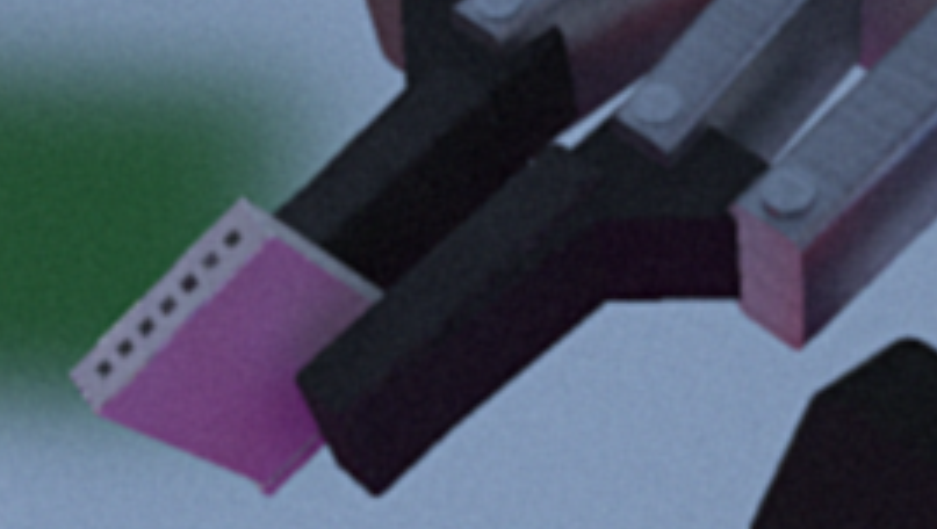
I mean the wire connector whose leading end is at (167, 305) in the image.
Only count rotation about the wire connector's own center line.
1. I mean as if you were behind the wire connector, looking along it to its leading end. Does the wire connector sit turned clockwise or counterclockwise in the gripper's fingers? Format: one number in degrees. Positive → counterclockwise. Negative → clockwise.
9
